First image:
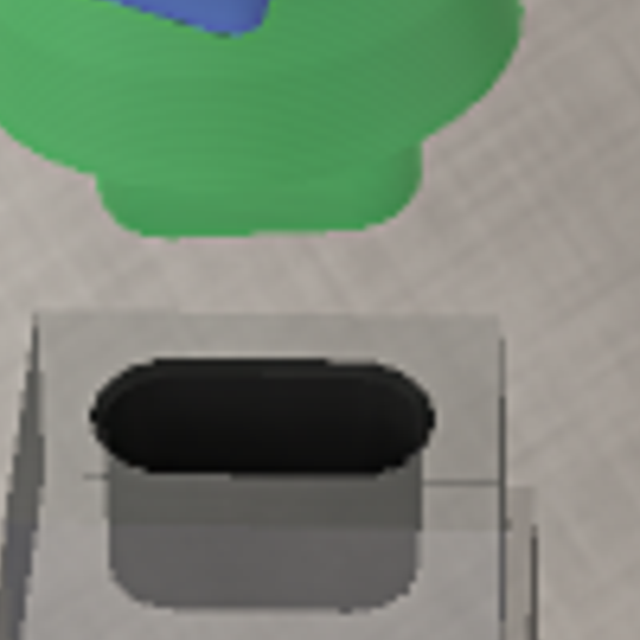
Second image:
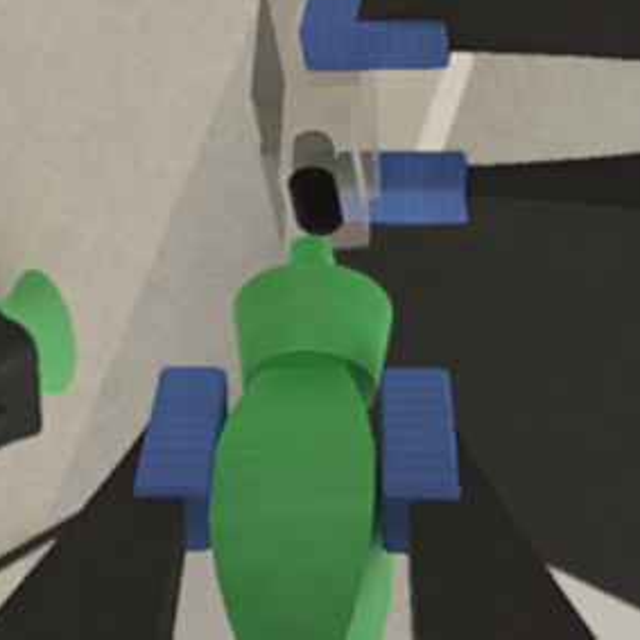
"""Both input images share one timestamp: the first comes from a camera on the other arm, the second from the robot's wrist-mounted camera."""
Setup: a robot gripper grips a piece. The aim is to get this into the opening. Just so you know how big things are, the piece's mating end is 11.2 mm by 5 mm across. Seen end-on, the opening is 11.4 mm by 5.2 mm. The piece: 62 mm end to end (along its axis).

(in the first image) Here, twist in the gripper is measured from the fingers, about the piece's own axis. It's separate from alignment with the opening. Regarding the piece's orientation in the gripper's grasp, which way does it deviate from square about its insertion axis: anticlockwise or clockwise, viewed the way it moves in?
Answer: Anticlockwise

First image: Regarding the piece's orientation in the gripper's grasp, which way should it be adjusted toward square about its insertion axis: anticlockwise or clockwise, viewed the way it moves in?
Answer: Clockwise

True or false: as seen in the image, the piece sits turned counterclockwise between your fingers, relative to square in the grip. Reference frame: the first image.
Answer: True

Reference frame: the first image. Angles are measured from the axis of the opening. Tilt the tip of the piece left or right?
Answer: Left

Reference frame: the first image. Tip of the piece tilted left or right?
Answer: Right
